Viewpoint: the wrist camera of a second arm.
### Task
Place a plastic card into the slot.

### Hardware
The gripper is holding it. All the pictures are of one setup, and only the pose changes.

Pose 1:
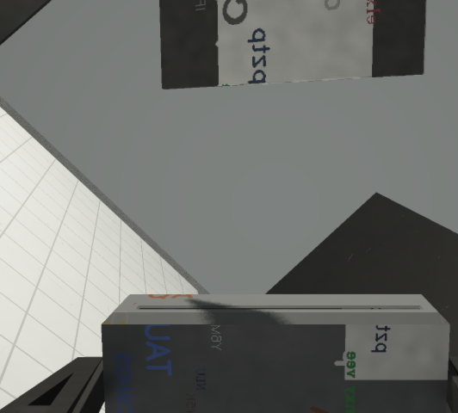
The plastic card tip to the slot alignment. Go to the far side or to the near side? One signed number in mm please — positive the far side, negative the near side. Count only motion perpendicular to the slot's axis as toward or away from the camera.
-3.2

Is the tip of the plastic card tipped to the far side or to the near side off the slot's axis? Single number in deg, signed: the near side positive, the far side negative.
0

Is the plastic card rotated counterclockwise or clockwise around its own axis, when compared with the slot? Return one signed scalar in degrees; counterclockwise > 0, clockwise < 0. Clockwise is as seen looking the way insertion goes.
-26

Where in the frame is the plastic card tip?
[277, 82]

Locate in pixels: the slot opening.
[279, 307]

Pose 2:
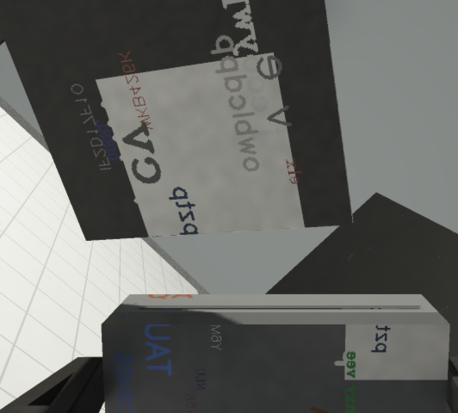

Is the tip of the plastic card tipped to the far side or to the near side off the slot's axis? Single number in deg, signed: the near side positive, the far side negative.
-19

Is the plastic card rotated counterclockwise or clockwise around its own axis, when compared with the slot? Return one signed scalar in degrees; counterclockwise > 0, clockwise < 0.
-13

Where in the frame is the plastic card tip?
[210, 232]

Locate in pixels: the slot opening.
[279, 307]

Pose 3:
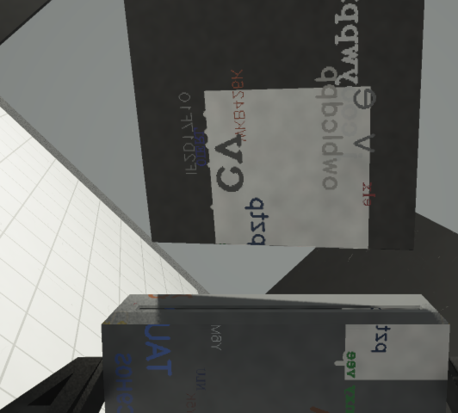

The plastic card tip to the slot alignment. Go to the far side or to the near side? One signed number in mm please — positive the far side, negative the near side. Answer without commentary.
-6.5

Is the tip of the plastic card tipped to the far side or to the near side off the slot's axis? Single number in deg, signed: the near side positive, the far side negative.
-9

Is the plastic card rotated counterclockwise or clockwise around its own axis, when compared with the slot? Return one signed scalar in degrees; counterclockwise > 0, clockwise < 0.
-11

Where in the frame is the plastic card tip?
[276, 245]

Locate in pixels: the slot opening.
[279, 307]

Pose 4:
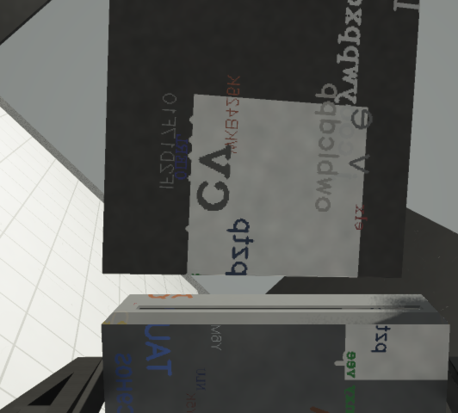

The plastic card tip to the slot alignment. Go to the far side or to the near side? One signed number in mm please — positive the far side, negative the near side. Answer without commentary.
6.3

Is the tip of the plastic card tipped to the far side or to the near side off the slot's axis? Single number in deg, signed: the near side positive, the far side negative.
4

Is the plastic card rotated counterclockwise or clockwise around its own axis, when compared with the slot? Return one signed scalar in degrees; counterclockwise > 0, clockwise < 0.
10

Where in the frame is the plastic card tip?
[259, 275]

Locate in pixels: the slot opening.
[279, 307]

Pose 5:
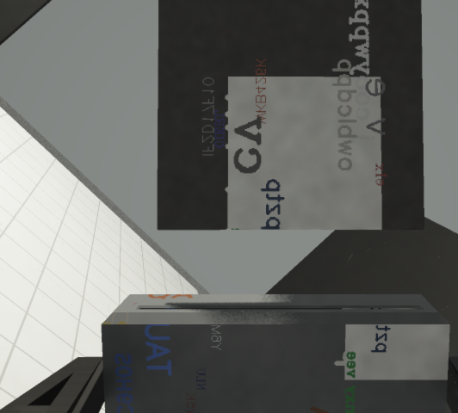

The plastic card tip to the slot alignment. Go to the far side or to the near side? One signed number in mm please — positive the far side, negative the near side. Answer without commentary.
-6.1

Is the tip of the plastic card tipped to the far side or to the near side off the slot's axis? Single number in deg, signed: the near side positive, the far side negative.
10

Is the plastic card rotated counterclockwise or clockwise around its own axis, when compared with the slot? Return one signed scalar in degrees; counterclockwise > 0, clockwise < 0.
1

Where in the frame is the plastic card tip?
[291, 229]

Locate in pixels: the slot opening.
[279, 307]

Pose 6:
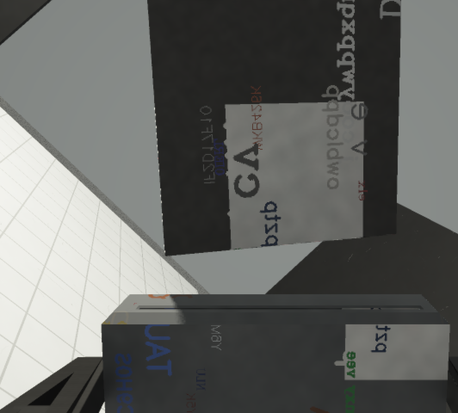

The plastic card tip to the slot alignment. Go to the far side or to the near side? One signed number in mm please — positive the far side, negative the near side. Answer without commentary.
-17.2

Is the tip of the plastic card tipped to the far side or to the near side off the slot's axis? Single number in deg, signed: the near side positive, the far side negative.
-4

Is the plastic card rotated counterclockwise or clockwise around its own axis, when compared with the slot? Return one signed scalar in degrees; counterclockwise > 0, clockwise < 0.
15

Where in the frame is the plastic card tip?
[286, 244]

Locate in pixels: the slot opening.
[279, 307]

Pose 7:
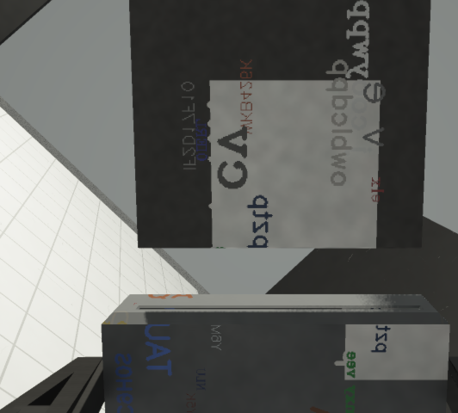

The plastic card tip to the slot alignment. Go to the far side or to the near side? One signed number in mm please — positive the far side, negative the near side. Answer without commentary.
0.0

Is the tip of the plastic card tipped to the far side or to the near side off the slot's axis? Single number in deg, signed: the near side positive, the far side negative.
0

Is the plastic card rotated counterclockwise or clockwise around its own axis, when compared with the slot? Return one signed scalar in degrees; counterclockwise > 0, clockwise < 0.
0

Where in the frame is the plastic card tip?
[279, 248]

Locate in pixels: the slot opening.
[279, 307]

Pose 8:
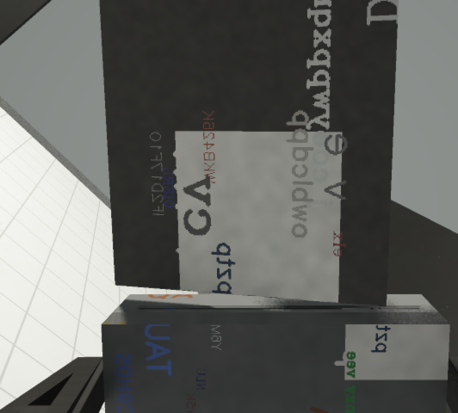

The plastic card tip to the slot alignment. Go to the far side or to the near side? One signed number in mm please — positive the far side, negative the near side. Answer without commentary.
0.1

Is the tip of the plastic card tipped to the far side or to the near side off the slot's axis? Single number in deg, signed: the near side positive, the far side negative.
-2

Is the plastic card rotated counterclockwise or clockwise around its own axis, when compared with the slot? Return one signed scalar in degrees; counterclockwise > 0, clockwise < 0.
-13

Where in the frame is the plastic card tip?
[243, 294]

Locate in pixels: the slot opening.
[279, 307]
